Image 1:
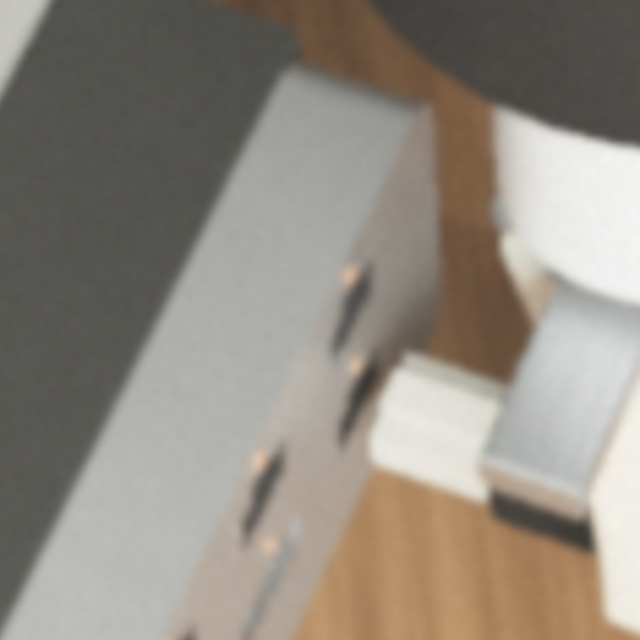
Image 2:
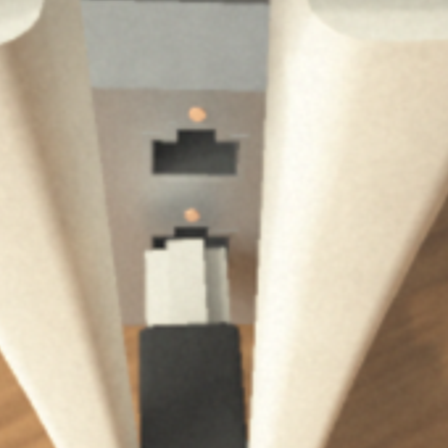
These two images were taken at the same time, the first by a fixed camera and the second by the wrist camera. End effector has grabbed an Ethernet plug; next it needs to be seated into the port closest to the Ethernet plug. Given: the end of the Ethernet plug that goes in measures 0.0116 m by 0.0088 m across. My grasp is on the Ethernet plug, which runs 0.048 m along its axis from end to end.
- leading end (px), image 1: (389, 407)
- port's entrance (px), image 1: (358, 400)
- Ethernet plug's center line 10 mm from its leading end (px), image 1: (468, 434)
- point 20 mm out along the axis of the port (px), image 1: (515, 456)
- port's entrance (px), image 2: (190, 249)
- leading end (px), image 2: (185, 262)
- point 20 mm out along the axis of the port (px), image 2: (195, 361)
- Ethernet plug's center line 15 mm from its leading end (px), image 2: (189, 347)
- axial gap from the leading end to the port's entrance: 0.004 m
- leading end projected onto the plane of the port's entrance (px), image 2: (184, 238)
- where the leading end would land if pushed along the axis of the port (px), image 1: (354, 394)

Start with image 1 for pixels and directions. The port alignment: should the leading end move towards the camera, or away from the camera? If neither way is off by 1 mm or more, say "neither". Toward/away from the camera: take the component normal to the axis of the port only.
away

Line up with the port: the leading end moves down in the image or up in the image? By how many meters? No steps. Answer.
0.001 m down

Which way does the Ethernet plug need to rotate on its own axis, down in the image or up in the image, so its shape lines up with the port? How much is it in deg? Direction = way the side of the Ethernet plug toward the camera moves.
3° up

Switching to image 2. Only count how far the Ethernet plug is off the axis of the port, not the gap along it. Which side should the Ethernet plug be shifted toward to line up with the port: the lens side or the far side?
the far side

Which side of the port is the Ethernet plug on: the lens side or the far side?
the lens side
